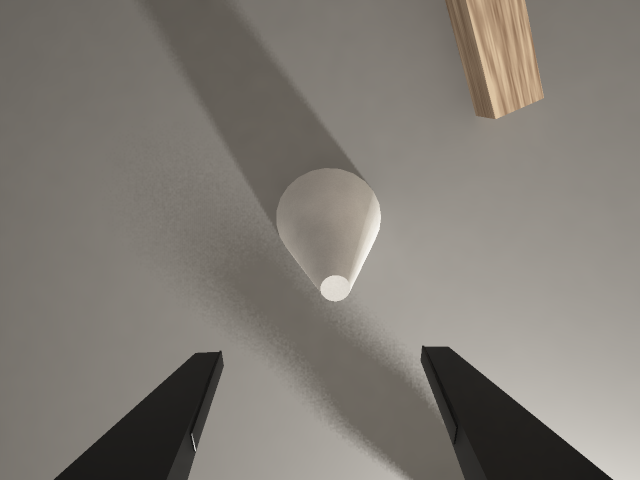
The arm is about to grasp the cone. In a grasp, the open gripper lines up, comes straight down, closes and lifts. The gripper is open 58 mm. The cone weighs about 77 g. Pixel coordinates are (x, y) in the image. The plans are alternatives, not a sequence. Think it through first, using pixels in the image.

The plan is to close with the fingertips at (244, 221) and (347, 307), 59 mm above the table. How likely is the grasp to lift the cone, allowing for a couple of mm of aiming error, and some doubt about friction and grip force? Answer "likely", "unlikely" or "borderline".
Way in: clear.
The fingers overlap it by 13 mm from their tips.
They meet a corner or a slope.
That's too steep for friction to hold.
Answer: unlikely

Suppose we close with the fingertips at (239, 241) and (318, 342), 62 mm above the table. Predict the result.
Way in: clear.
Between the pads: nothing. They close 12 mm to the side of it.
Answer: The fingers miss it, and close on air.
